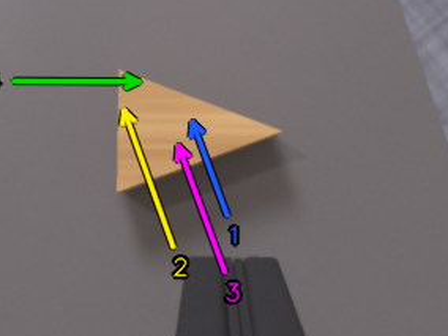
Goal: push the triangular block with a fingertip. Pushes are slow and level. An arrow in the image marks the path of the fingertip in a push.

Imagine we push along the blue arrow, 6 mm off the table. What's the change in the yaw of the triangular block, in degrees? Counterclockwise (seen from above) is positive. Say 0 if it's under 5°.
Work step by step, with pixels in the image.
The push goes from (227, 215) to (192, 122).
In the image, it goes mostly up.
The center of mass is at (173, 133).
The push's line passes right of the center of mass.
Pushing up, right of the center of mass, turns it counterclockwise.
Answer: 34
